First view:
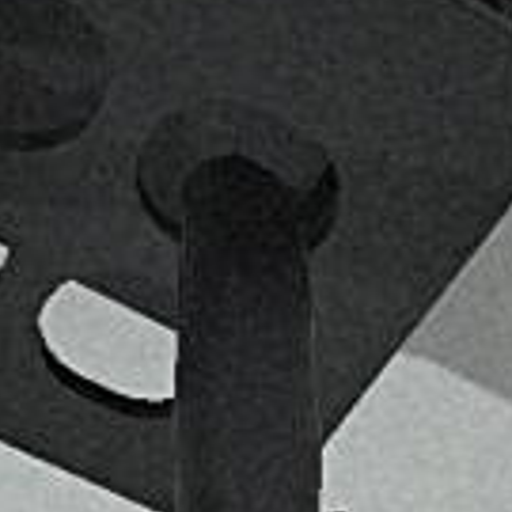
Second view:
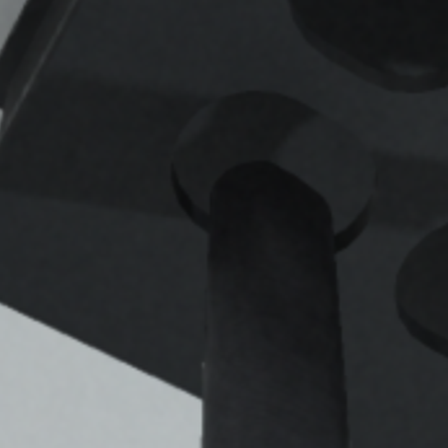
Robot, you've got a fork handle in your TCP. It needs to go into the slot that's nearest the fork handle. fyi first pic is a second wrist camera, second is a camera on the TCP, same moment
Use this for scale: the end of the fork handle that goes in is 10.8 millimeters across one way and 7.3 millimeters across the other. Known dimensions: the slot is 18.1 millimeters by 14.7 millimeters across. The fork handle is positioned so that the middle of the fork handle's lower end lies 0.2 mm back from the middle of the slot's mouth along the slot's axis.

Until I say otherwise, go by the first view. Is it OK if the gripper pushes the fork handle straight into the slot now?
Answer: Yes. It's lined up and straight, so slide it straight in.

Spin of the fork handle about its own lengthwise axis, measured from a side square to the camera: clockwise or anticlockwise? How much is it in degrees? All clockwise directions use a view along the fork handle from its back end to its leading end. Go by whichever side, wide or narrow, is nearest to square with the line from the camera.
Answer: Clockwise, 32°
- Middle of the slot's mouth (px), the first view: (238, 188)
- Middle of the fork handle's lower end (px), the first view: (242, 182)
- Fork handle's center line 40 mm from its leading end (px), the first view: (247, 465)
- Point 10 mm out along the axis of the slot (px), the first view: (239, 246)
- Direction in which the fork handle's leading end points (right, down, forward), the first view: [-0.02, -0.65, 0.76]
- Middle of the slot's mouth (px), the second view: (274, 181)
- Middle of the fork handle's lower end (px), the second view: (270, 188)
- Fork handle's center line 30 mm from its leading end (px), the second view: (275, 388)
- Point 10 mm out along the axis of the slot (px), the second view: (276, 240)
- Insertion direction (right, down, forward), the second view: [-0.02, -0.64, 0.77]
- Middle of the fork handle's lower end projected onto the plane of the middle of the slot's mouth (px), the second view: (270, 188)
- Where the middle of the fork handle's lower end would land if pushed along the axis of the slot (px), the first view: (242, 181)
